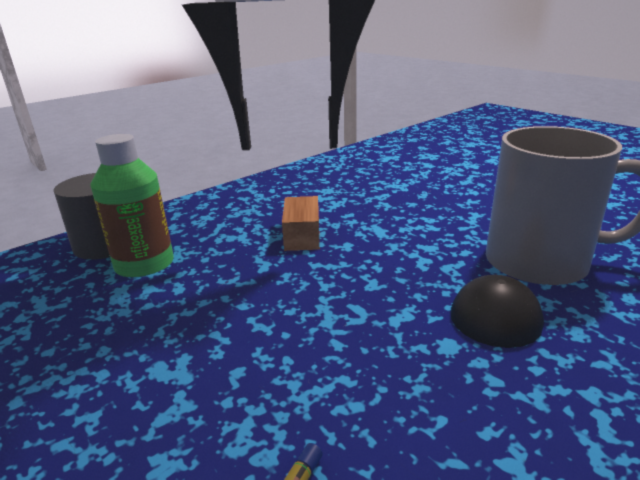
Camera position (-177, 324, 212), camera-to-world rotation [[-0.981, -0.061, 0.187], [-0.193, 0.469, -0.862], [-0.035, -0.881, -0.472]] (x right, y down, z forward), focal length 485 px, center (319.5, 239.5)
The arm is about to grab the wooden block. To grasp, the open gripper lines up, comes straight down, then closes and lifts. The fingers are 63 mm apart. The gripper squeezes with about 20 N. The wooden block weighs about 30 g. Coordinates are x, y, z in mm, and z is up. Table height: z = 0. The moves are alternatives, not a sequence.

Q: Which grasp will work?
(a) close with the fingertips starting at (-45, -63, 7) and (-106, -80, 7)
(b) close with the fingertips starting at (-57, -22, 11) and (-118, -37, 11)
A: (a)
